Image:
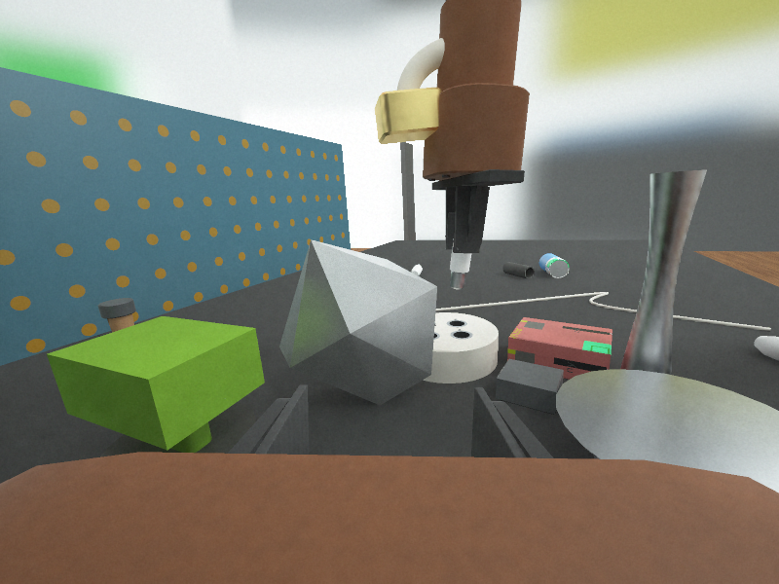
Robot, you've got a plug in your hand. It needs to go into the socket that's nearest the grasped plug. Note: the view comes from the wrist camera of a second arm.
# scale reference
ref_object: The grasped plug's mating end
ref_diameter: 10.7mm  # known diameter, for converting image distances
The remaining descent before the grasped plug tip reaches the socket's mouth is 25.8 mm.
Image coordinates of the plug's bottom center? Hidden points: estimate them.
(456,287)

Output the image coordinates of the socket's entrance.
(456,323)

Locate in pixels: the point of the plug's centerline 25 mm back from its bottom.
(461,255)

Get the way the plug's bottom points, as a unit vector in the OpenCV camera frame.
[-0.06, 0.93, 0.36]

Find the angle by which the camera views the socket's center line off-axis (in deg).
69°

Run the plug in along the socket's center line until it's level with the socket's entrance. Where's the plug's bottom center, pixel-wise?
(456,320)

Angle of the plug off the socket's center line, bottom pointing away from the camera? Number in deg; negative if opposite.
4

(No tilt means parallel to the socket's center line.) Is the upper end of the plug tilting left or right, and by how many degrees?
Right, 8 degrees

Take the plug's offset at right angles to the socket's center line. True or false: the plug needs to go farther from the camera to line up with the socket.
False

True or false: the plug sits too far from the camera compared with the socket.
True

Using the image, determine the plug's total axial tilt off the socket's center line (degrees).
9°
